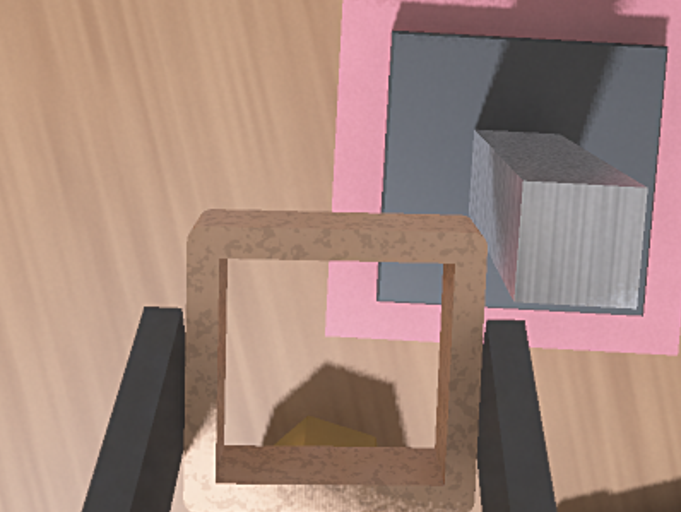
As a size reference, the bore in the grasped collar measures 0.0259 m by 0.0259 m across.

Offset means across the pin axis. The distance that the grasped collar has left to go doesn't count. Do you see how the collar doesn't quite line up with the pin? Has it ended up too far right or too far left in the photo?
It's ended up too far left.
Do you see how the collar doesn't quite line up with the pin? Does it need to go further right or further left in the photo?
It needs to go further right.
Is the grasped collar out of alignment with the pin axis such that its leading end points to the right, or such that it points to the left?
left
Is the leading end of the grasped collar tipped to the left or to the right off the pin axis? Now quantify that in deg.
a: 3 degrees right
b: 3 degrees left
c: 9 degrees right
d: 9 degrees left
b
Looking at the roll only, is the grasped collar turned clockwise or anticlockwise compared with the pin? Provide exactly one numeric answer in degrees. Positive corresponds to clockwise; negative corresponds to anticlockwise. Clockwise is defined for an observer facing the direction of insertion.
-1
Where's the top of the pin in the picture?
(580, 245)
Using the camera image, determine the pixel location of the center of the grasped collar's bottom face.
(333, 344)
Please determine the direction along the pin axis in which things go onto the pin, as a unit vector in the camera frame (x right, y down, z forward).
[0.00, -0.11, 0.99]
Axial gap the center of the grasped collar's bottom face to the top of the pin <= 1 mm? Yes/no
no
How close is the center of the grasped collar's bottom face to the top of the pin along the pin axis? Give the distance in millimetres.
8.8 mm
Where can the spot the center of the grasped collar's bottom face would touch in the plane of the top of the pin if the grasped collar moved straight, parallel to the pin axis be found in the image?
(335, 320)
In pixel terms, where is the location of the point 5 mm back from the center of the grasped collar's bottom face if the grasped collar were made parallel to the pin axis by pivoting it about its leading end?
(331, 360)
